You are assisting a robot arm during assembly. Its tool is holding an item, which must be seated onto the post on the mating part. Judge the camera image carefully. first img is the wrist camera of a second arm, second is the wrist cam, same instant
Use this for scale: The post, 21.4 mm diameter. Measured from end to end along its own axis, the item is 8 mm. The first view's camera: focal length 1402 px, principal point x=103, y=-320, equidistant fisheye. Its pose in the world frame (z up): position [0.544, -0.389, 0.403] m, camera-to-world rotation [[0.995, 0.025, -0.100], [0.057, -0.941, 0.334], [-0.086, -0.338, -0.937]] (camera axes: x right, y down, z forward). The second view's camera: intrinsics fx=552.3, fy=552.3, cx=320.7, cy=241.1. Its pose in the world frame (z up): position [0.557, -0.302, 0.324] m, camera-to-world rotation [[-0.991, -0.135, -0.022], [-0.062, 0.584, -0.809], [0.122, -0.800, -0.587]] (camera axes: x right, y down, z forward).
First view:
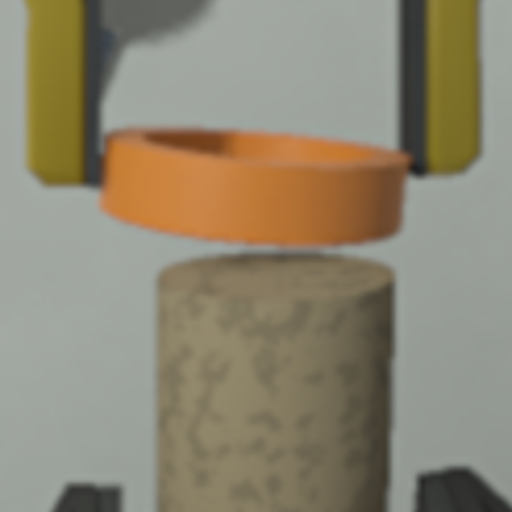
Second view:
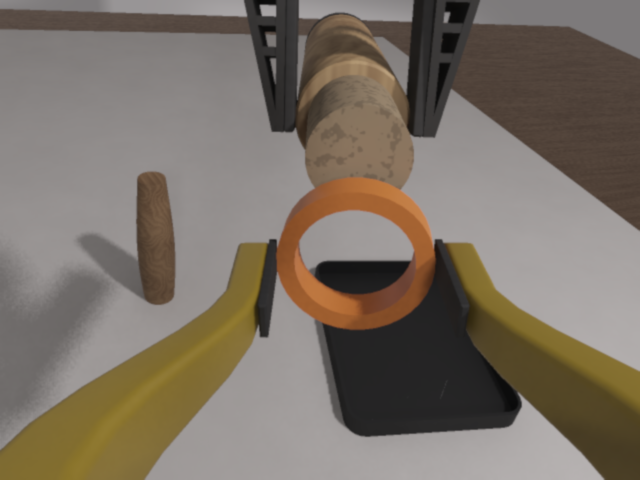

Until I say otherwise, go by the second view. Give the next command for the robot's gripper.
Tilt the item's rear end 5° to the right, pivoting on its leading end. Shift the item 3.1 mm to the right and 18.2 mm toward the viewer. Then guide it straight on.
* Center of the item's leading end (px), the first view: x=250, y=218
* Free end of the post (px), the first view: x=276, y=274
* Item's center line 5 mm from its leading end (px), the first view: x=254, y=171
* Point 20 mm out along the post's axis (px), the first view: x=277, y=56
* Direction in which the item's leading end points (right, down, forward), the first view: [-0.09, 0.97, -0.21]
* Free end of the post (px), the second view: x=359, y=159
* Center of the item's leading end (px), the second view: x=356, y=246
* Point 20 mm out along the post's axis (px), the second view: x=366, y=200
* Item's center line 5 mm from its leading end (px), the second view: x=355, y=258
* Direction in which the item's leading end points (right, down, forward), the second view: [0.09, -0.47, 0.88]
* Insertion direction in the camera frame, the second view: [0.00, -0.47, 0.88]
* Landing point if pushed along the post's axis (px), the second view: x=355, y=242
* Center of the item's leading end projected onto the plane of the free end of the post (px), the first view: x=250, y=237
